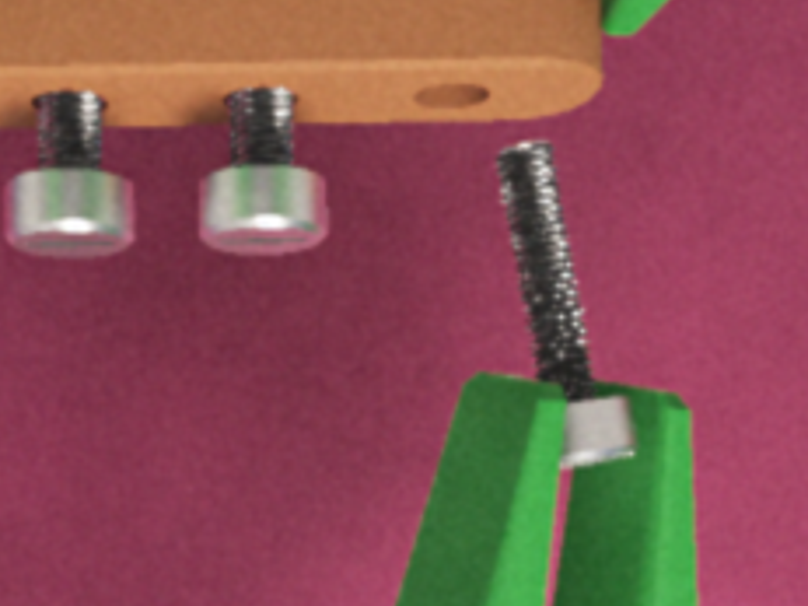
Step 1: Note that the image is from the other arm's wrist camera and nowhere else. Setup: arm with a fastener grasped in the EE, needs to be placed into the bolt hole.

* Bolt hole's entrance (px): [451, 96]
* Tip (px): [523, 149]
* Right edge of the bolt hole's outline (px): [490, 94]
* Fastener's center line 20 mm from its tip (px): [559, 349]
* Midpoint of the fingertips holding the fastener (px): [577, 382]
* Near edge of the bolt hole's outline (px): [450, 83]
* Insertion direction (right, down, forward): [-0.02, -0.99, 0.10]
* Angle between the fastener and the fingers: 20°
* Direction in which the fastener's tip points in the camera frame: [-0.16, -0.98, 0.09]
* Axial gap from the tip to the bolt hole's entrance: 1.4 mm
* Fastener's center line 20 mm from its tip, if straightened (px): [530, 352]
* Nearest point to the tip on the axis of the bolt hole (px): [452, 111]
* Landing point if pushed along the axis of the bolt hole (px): [522, 135]

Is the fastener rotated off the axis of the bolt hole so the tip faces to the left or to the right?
Left

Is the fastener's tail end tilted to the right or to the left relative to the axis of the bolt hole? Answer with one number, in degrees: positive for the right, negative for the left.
8

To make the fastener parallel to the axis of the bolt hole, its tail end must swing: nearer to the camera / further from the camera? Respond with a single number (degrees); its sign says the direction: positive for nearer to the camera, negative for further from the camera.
2

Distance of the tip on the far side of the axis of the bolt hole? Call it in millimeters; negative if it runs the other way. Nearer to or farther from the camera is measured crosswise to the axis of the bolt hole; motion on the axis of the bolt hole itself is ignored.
12.9

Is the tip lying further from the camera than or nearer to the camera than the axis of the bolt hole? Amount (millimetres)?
12.9 mm further
